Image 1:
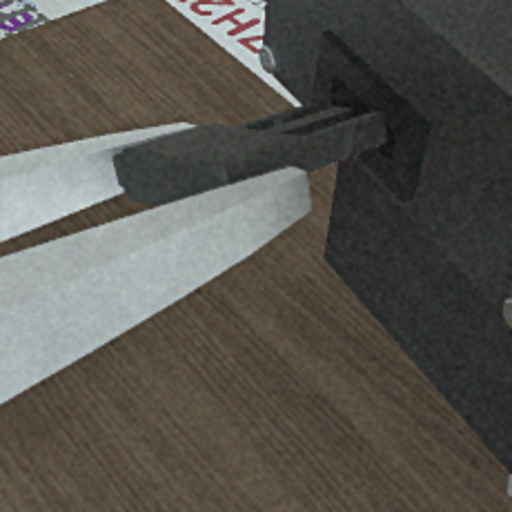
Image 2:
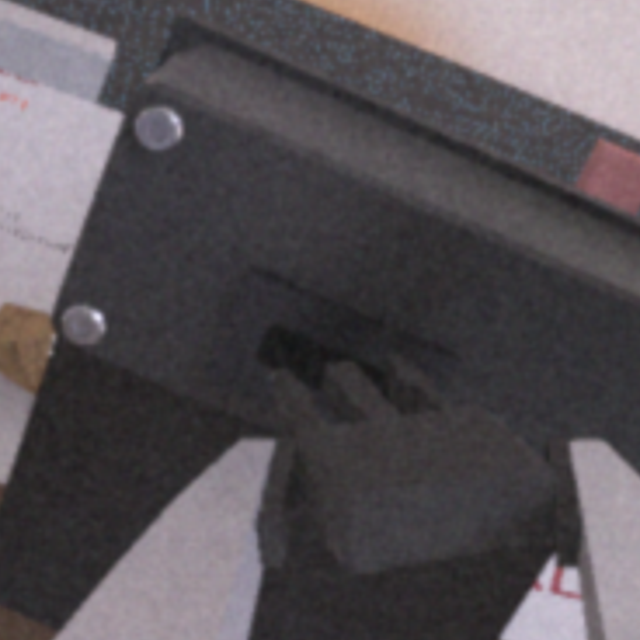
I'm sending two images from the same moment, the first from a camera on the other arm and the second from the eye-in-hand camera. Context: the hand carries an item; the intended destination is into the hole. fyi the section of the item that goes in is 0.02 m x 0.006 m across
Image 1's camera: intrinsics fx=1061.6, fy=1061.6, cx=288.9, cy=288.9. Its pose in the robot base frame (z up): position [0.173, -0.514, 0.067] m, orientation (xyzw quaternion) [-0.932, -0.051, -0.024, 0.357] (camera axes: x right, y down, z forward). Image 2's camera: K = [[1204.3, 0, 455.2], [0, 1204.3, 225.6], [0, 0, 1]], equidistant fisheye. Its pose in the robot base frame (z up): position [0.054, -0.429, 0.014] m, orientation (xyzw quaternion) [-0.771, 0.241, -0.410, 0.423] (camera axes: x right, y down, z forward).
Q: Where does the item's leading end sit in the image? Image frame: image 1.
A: (346, 123)
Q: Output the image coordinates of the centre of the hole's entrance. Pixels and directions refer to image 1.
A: (361, 117)
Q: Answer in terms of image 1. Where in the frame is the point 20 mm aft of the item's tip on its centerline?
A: (279, 145)
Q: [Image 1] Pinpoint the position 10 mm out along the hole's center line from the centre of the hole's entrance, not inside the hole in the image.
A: (319, 132)
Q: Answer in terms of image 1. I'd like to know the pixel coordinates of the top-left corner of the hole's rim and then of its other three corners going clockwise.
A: (333, 72), (396, 134), (390, 163), (329, 101)
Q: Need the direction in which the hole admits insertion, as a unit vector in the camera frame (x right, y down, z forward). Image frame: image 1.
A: [0.84, -0.36, 0.41]
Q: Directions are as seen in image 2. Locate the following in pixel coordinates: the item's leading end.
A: (338, 382)
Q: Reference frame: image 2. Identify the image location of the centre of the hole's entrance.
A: (329, 370)
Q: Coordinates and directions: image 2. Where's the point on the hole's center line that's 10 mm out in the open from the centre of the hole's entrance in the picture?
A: (322, 404)
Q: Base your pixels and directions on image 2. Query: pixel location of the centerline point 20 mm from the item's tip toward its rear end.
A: (378, 431)
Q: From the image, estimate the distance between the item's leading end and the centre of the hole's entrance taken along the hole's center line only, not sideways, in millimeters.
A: 5
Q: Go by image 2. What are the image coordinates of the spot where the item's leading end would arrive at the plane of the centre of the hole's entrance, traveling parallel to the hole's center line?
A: (341, 366)
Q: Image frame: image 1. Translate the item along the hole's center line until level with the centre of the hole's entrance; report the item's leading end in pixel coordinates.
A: (366, 115)
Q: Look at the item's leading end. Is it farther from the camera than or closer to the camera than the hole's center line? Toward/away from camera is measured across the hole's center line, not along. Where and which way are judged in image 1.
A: closer
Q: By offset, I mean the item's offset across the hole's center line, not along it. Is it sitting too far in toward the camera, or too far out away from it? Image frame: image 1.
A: Too far in toward the camera
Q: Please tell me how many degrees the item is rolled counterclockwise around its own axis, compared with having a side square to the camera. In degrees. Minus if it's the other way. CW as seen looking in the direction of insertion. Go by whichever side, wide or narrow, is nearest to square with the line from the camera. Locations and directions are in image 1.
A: -20.7
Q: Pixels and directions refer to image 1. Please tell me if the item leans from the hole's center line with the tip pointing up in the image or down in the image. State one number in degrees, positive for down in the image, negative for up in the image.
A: 0.5
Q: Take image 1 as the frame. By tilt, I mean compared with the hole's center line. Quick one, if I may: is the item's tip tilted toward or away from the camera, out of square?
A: Away
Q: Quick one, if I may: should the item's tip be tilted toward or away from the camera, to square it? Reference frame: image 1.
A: Toward
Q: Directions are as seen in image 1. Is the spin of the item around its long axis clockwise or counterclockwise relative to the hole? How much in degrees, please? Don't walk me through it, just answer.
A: 25.4° counterclockwise
